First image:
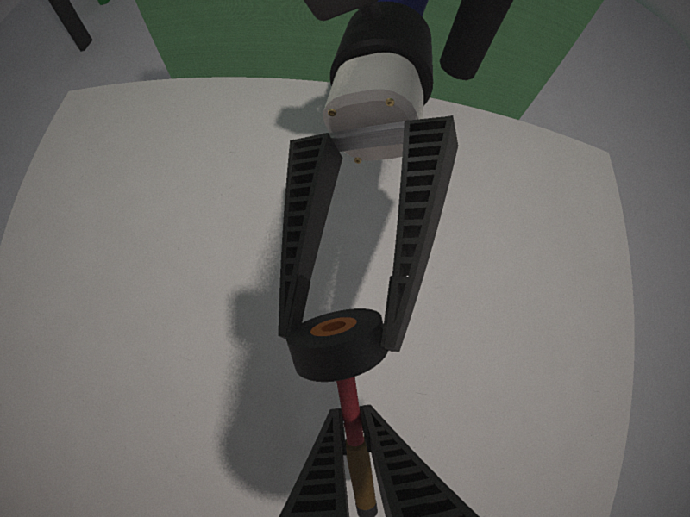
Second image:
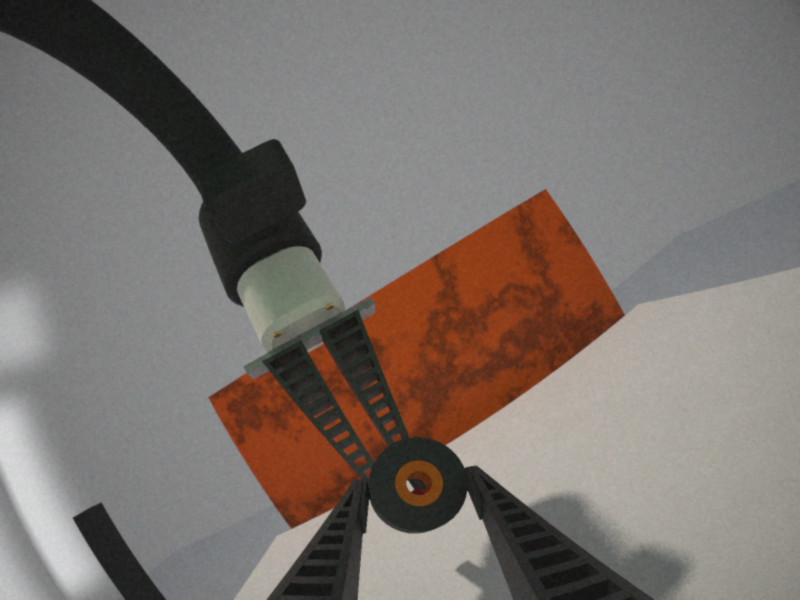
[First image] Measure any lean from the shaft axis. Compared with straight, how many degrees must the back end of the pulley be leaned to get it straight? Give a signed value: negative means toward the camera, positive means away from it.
-3°
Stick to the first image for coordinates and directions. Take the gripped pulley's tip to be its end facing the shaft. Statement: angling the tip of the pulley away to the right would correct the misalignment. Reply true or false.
false
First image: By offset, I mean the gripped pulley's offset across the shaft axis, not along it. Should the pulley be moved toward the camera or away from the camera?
away from the camera
